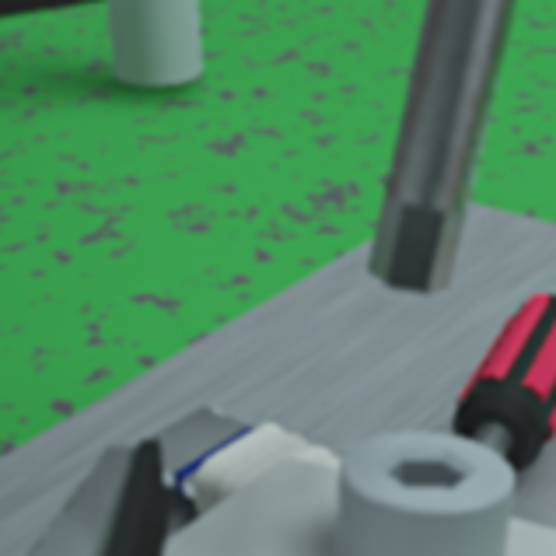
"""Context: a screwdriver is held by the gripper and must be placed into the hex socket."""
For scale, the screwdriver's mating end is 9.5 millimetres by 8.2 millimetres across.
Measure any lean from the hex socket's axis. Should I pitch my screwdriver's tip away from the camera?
Yes.
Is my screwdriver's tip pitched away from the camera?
No.
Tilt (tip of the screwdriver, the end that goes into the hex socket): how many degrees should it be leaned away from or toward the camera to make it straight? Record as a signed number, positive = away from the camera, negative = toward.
3°
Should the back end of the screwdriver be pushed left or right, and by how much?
Left, 9°
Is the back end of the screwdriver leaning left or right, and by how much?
Right, 9°
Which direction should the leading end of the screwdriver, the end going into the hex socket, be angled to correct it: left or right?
right
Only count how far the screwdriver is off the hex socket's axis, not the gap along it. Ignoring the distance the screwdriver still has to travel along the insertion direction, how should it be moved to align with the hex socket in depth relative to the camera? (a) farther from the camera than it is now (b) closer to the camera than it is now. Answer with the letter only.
a
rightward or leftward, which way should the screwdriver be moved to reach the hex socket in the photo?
rightward
